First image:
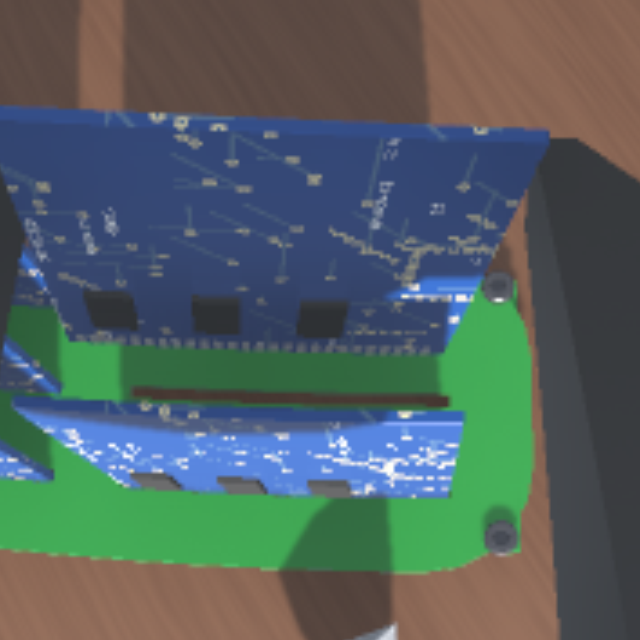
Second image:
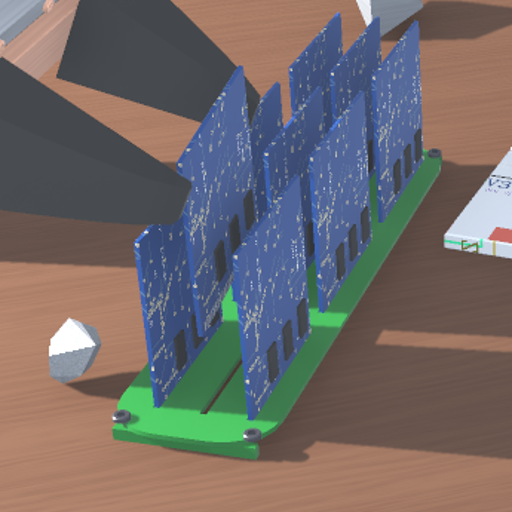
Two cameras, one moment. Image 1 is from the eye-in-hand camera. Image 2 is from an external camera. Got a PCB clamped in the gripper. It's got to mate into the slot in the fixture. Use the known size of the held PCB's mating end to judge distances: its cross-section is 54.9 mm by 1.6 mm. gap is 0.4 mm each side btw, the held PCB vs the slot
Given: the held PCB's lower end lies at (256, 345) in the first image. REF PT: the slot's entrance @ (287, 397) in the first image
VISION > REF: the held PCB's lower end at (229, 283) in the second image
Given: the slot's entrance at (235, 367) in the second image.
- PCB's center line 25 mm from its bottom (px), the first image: (258, 284)
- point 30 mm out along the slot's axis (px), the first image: (267, 351)
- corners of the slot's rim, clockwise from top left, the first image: (130, 384), (450, 392), (450, 406), (129, 397)
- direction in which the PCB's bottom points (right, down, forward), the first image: [-0.10, 0.52, 0.85]
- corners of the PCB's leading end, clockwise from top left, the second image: (253, 235), (258, 235), (203, 335), (198, 335)
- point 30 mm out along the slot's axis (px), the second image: (227, 290)
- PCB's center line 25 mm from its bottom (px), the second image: (222, 222)
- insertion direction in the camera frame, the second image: [-0.02, 0.86, 0.51]
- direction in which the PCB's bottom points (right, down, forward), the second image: [-0.04, 0.78, 0.62]
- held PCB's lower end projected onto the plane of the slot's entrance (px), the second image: (237, 365)
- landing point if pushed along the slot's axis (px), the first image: (279, 395)
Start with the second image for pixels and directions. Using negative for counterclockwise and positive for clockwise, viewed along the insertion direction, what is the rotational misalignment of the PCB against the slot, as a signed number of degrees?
-2°
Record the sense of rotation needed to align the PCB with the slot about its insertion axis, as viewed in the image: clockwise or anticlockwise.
clockwise
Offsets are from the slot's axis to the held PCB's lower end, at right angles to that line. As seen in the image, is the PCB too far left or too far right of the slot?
Too far right
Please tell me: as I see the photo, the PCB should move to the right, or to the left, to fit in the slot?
To the left
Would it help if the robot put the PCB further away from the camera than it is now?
No
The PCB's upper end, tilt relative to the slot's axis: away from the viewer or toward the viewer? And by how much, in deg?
8° toward
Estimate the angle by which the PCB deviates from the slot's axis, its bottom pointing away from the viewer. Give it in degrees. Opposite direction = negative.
8
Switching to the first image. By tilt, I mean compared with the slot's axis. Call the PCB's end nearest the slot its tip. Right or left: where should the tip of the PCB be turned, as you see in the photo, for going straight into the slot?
right
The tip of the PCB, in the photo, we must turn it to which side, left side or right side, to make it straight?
right
